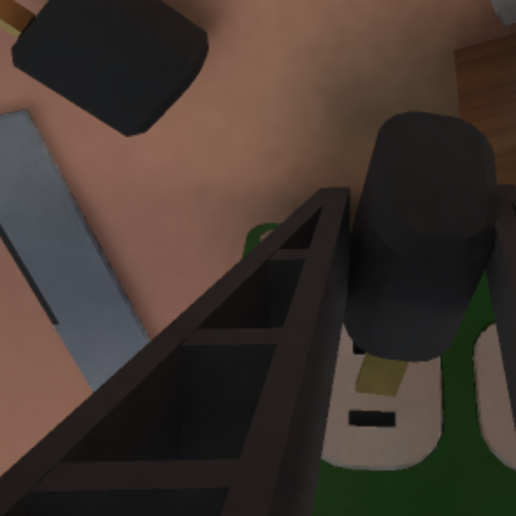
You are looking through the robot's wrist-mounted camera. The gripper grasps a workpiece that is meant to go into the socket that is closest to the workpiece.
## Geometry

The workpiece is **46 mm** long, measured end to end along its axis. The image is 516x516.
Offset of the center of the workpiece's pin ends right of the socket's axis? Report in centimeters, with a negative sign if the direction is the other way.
0.01
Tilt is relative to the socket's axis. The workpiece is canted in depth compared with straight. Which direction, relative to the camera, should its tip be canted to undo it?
Toward the camera
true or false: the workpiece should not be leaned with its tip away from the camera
true
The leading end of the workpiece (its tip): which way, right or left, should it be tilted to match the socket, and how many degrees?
Right, 7°
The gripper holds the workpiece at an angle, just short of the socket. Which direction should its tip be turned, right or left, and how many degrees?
Right, 7 degrees
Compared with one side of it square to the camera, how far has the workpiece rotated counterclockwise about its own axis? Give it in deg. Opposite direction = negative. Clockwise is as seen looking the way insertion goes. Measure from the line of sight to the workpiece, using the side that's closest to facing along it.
16
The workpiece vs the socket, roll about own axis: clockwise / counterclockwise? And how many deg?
0°
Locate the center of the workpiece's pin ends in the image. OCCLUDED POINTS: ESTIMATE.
[377, 349]
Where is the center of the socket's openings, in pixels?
[373, 382]
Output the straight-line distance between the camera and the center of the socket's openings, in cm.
16.1 cm
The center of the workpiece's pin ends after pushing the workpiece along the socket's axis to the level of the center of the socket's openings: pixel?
[373, 382]
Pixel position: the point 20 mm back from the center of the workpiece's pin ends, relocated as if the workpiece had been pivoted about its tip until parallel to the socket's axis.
[387, 256]
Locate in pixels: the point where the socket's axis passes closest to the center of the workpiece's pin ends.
[376, 349]
